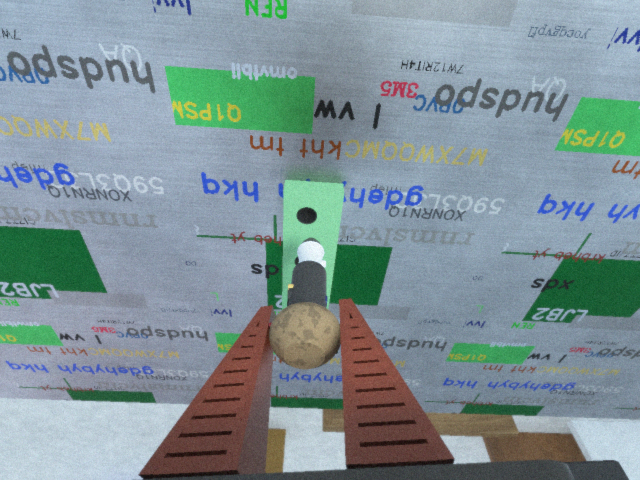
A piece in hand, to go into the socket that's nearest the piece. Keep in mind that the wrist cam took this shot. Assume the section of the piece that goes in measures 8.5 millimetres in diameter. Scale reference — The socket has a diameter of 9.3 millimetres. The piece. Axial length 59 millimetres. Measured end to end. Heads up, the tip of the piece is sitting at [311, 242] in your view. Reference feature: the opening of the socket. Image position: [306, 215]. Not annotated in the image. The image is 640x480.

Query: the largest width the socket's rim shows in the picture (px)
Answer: 19 px
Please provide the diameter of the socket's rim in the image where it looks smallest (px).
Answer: 16 px
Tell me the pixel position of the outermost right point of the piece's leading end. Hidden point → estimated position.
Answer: [317, 243]
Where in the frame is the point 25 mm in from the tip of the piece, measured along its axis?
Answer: [309, 280]
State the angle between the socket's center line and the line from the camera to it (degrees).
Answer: 35°
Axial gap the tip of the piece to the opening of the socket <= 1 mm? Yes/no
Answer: no
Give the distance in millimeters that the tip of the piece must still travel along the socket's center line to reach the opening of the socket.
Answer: 20 mm
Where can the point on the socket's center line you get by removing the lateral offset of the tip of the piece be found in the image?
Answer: [305, 242]
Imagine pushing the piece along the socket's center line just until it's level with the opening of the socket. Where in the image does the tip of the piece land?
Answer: [312, 215]
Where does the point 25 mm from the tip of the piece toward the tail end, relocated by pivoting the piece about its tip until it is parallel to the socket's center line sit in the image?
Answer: [310, 285]
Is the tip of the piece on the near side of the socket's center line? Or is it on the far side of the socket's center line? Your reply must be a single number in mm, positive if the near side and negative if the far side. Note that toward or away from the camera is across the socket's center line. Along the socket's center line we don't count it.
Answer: 0
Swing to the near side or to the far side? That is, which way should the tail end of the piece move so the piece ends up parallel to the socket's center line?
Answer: far side
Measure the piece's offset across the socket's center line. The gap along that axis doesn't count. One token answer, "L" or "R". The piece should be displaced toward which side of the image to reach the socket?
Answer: L
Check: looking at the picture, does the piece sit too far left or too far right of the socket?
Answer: Too far right
